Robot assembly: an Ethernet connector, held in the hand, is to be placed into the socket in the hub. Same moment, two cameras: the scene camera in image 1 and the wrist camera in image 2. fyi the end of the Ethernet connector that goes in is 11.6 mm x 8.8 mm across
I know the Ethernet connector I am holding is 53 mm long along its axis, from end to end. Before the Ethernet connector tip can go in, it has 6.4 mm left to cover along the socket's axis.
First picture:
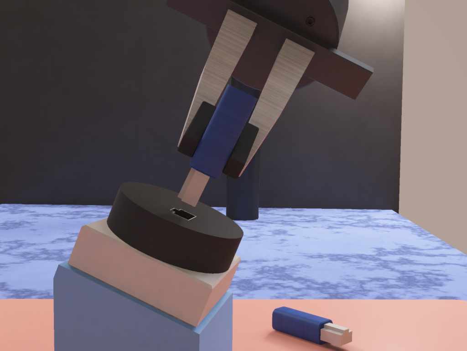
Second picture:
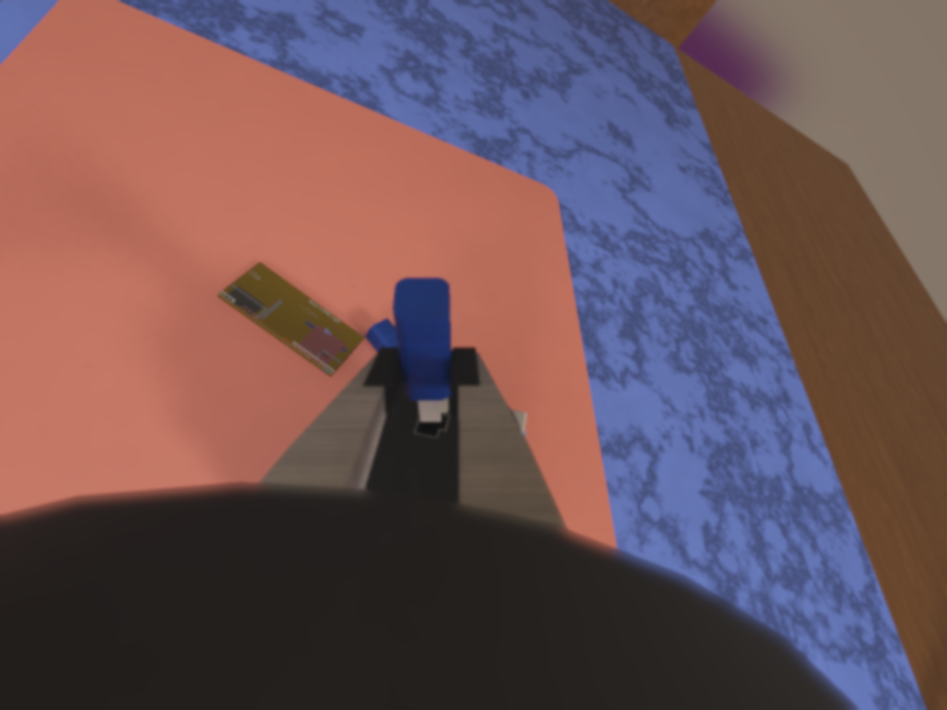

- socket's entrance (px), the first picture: (184, 214)
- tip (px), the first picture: (189, 201)
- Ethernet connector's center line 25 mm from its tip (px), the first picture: (214, 150)
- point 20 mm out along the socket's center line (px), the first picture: (201, 173)
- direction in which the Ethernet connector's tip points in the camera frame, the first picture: [-0.44, 0.89, 0.12]
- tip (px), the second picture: (431, 406)
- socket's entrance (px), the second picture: (430, 419)
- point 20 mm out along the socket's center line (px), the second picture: (431, 386)
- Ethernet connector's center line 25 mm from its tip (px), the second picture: (427, 363)
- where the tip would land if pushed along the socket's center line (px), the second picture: (431, 416)
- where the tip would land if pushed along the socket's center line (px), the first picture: (183, 215)
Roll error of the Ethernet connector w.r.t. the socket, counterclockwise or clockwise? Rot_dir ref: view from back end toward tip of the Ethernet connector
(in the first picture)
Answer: counterclockwise
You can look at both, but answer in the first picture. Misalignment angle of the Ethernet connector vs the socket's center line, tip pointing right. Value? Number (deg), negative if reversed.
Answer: -4
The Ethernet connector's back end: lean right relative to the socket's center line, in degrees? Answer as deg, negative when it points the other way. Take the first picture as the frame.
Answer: 4
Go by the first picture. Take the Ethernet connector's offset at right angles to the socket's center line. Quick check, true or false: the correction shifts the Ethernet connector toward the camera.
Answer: False
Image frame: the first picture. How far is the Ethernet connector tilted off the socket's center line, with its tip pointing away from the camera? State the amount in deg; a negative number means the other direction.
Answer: -1
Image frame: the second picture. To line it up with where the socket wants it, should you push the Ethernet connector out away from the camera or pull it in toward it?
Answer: Pull in
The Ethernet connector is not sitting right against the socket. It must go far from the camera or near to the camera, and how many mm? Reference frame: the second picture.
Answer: Near to the camera, by 1.1 mm.
